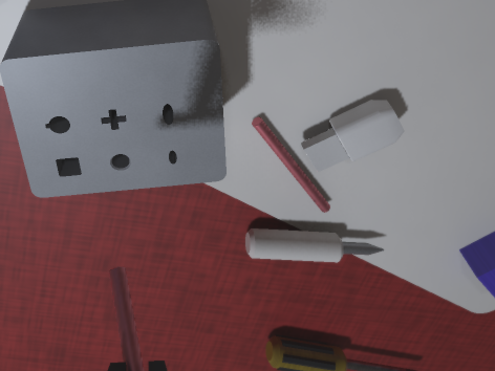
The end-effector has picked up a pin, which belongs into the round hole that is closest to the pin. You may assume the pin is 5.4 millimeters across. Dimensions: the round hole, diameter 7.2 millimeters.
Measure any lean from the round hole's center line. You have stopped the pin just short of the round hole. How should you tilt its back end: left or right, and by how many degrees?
Left, 13°
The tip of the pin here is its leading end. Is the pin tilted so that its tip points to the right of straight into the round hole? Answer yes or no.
no
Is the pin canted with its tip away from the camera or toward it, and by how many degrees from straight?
Tip toward the camera, 22°
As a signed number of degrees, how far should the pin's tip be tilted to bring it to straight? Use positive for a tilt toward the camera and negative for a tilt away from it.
-22°
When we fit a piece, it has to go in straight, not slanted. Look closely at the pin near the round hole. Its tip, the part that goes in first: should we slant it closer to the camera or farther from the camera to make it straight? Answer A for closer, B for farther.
B
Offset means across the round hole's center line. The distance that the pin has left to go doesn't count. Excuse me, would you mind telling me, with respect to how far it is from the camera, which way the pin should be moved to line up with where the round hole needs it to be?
Nearer the camera
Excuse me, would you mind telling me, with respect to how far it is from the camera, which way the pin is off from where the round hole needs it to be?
Too far from the camera
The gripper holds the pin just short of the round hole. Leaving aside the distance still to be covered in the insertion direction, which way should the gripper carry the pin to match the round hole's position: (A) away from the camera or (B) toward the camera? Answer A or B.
B
